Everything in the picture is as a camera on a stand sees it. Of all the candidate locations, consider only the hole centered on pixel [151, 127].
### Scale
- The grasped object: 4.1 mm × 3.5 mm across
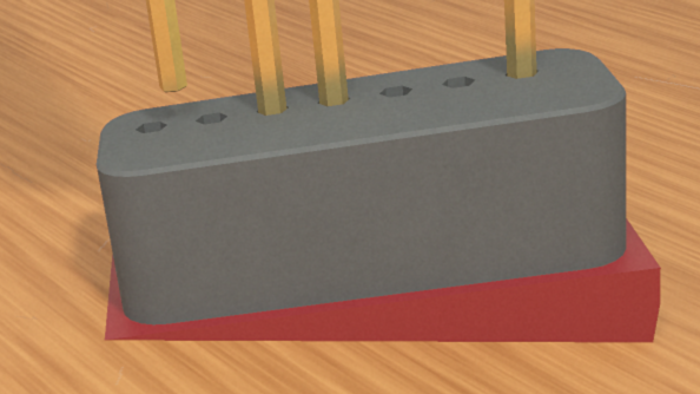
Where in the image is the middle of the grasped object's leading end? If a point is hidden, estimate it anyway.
[173, 88]

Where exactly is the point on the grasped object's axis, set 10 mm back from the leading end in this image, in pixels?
[163, 20]

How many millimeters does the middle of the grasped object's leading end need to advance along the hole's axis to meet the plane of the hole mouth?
5.4 mm

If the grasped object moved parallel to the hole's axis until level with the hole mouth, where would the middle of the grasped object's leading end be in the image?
[179, 123]

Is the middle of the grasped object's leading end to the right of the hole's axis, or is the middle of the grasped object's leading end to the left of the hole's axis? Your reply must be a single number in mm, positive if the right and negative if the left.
4.0

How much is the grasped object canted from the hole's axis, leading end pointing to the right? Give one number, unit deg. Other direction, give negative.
0

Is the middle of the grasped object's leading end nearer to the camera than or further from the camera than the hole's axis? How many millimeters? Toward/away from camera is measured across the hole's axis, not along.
0.4 mm nearer

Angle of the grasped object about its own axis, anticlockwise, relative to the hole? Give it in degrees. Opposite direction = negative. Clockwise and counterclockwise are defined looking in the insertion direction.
-12

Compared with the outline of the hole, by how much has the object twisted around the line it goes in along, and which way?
Clockwise, 12°.
